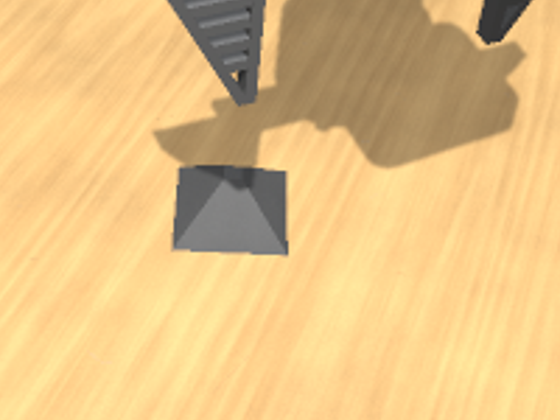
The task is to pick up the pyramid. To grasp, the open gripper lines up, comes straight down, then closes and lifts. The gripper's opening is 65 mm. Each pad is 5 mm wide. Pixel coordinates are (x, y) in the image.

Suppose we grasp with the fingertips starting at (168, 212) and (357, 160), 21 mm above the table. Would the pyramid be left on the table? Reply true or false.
true
